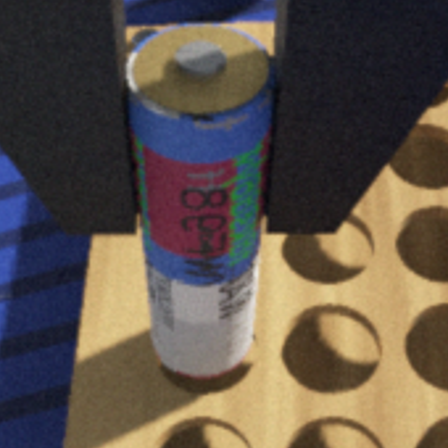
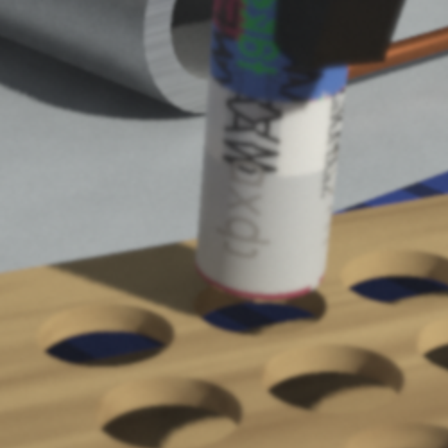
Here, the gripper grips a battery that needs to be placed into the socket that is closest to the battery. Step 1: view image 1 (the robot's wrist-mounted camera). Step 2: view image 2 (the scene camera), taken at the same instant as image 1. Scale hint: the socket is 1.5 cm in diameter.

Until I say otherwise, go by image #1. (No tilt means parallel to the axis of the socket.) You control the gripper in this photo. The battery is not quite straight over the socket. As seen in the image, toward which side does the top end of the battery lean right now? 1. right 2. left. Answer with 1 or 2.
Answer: 1

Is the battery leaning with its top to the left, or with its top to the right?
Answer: Top to the right
